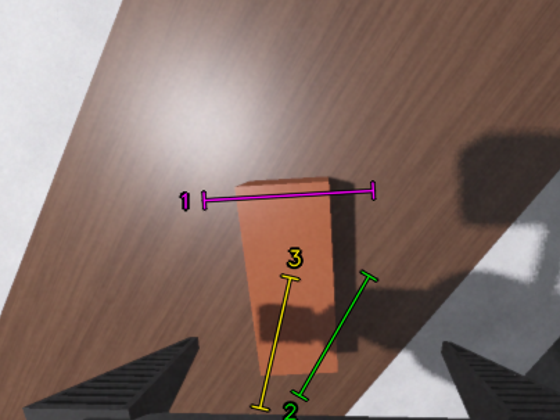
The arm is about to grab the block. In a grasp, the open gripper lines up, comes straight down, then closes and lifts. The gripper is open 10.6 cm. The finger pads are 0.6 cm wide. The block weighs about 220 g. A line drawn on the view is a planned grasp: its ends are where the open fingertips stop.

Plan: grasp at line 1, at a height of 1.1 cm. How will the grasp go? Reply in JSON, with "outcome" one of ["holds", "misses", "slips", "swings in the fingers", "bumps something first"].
{"outcome": "holds"}
